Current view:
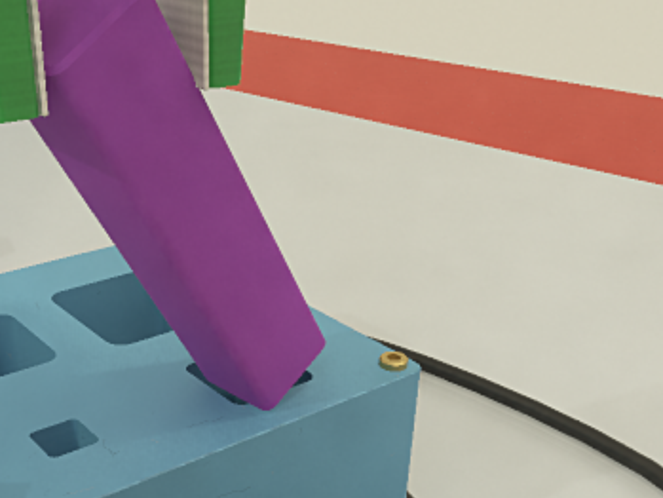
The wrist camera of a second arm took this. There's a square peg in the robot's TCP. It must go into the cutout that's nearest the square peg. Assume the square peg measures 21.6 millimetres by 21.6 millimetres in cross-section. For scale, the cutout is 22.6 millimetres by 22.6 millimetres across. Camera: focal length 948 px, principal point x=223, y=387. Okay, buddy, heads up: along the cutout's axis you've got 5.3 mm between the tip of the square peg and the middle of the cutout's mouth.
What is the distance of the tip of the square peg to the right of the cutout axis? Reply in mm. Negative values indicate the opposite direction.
4

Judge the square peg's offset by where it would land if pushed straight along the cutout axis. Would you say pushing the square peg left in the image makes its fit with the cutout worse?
No
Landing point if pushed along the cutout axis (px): x=265, y=382

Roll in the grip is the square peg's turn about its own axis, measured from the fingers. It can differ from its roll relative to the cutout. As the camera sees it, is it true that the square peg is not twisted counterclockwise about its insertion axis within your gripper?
No

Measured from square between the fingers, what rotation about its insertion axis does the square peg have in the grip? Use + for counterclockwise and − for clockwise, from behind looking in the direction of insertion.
9°
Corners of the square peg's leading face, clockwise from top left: x=262, y=315, x=325, y=344, x=270, y=411, x=208, y=378

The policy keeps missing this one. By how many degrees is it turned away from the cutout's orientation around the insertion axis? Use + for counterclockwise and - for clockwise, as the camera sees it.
7°

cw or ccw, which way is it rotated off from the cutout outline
ccw
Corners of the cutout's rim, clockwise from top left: x=181, y=366, x=258, y=341, x=318, y=377, x=238, y=407

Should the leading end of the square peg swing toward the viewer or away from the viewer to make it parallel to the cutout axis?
Toward

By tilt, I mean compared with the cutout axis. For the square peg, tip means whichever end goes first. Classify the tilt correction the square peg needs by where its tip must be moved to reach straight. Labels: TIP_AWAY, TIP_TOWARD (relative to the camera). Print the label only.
TIP_TOWARD

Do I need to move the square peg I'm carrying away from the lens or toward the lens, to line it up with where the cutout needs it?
I need to move it away from the lens.

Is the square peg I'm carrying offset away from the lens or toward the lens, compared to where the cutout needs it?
It's offset toward the lens.
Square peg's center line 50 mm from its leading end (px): x=172, y=203
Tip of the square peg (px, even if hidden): x=266, y=361
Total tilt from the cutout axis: 31 degrees
